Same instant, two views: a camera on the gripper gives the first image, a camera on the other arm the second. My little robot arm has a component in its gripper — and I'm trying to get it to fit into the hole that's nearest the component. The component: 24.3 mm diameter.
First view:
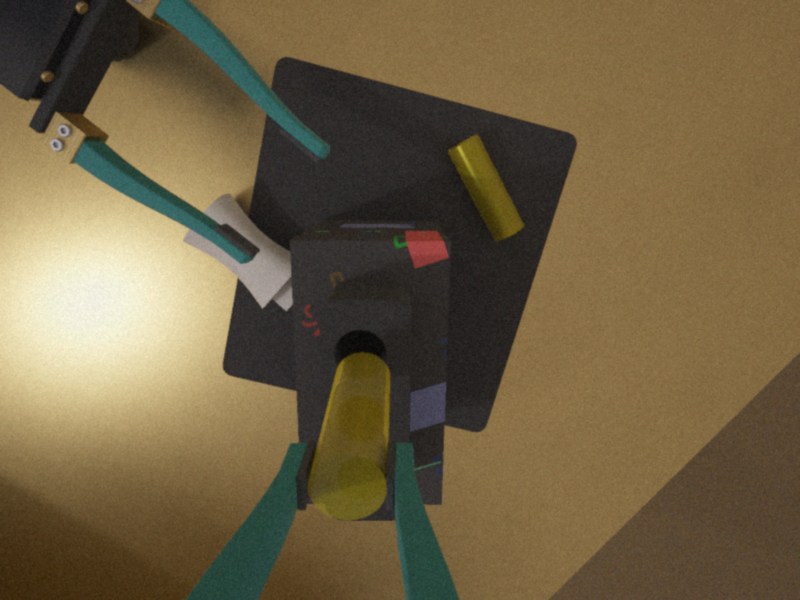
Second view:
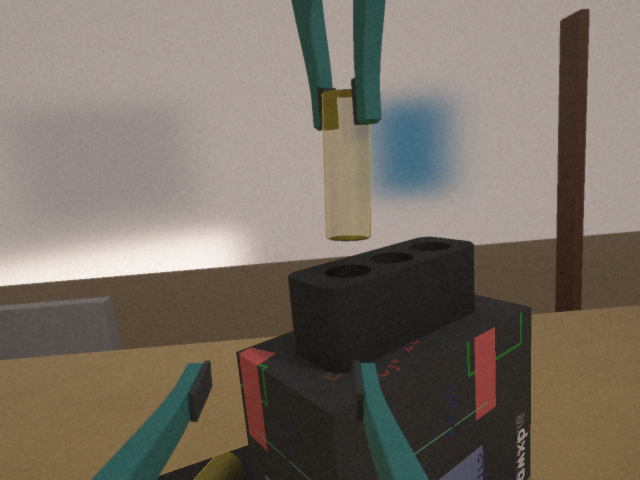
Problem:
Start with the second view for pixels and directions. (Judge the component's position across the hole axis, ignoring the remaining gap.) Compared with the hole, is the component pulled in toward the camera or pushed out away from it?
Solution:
Pushed out

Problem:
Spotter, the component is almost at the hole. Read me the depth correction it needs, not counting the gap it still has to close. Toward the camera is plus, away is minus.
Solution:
+4.5 mm

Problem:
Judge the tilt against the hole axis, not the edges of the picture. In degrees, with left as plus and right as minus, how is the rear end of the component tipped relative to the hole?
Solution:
-3°

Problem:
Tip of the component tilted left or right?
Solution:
Left

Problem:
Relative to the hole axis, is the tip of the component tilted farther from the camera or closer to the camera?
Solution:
Closer

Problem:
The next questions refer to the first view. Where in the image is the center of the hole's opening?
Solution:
(360, 354)

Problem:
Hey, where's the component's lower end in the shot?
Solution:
(363, 376)

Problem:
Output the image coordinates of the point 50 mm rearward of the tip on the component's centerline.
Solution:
(354, 441)

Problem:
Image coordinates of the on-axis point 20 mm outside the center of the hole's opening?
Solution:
(356, 370)

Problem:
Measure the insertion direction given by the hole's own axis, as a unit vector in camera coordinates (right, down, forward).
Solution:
[0.00, -0.24, 0.97]

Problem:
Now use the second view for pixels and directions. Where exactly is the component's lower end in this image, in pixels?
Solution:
(348, 238)

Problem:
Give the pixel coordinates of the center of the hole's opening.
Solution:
(348, 270)

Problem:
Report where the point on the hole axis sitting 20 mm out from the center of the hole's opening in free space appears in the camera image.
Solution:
(345, 234)

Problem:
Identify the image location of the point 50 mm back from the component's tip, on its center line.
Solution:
(346, 142)

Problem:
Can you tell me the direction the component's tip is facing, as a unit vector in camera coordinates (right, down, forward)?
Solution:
[0.03, 0.99, 0.14]

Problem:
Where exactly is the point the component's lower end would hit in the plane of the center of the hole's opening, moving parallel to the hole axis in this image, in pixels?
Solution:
(350, 268)

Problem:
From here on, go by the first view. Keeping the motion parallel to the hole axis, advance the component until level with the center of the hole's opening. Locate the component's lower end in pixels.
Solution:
(365, 362)

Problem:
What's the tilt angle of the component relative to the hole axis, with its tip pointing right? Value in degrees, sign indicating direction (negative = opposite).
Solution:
-1

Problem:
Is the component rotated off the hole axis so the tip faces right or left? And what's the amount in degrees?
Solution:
Left, 1 degree
